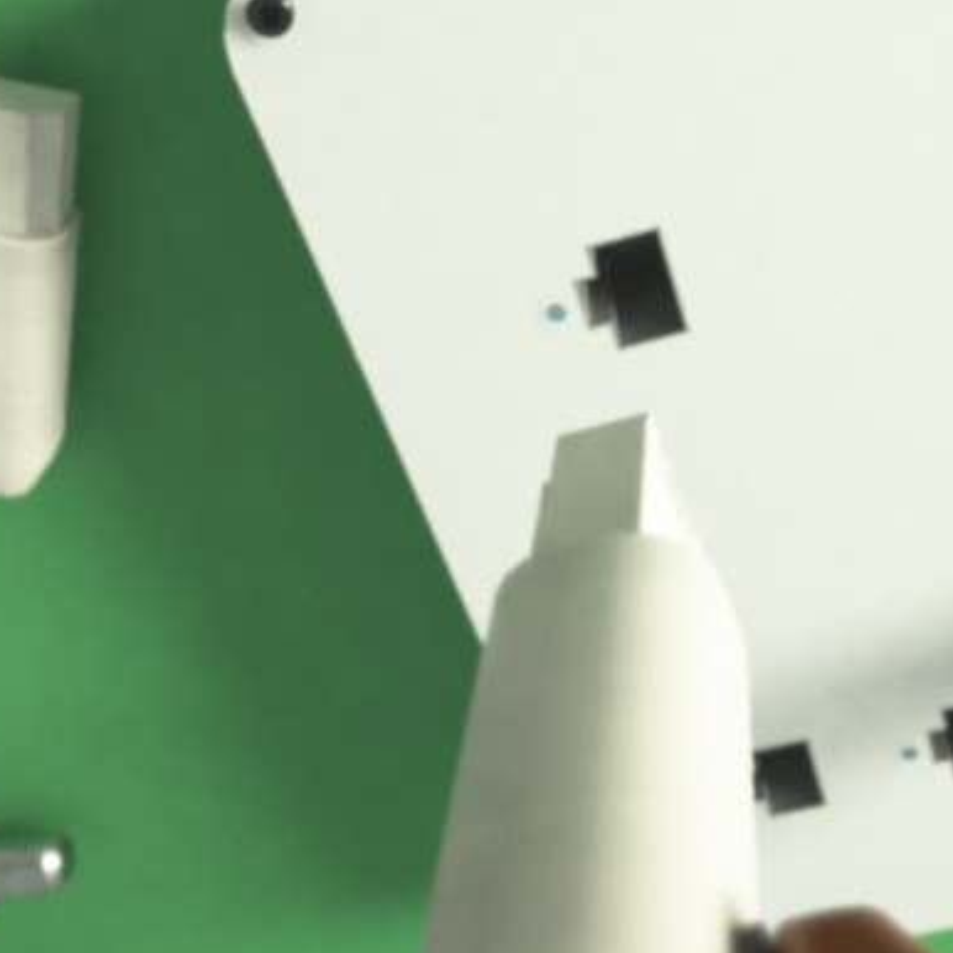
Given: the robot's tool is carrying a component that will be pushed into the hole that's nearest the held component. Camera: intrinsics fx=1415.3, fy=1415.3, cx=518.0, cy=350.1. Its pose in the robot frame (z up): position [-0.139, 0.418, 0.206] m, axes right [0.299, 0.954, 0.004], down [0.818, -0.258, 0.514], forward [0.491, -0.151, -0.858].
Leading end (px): (629, 491)
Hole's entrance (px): (638, 289)
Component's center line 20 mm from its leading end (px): (614, 684)
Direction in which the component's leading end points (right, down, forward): [0.11, -0.46, 0.88]
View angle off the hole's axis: 29°
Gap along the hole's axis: 46 mm
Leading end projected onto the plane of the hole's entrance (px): (595, 206)
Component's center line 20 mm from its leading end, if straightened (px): (654, 700)

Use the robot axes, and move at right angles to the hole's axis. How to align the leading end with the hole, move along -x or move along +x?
+x

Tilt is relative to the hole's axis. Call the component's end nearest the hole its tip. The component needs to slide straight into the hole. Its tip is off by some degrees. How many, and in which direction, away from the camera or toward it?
4 degrees, away from the camera.

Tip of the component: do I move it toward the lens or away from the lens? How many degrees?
Toward the lens, 4°

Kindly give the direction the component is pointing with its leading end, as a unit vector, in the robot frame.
[0.09, 0.09, -0.99]

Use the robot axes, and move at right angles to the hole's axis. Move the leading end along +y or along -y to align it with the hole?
+y

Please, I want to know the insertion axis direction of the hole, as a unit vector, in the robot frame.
[0.00, 0.00, -1.00]

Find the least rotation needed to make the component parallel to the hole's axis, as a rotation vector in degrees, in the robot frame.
[-5, 5, 0]

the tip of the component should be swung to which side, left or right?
left

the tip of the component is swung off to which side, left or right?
right

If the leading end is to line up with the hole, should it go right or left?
Right

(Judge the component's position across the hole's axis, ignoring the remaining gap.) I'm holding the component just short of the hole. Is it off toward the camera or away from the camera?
It's off toward the camera.

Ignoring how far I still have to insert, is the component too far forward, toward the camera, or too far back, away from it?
It's too far forward.
